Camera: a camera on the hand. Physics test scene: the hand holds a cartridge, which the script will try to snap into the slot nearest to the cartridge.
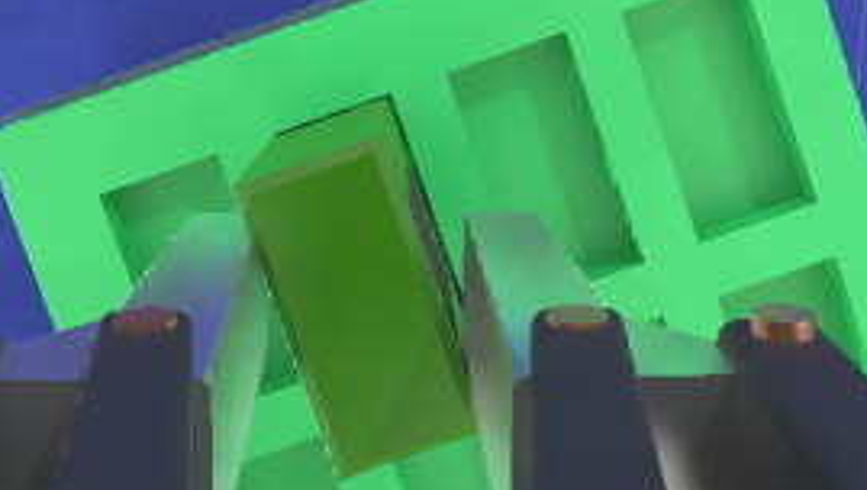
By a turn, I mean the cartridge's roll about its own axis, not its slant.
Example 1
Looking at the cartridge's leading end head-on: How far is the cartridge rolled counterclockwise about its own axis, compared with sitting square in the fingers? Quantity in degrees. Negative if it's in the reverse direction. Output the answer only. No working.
-19
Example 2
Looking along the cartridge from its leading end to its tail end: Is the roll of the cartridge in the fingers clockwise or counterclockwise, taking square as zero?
Clockwise
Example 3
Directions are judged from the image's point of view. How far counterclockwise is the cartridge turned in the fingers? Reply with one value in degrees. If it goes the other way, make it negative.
19
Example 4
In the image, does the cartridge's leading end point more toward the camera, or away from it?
Away
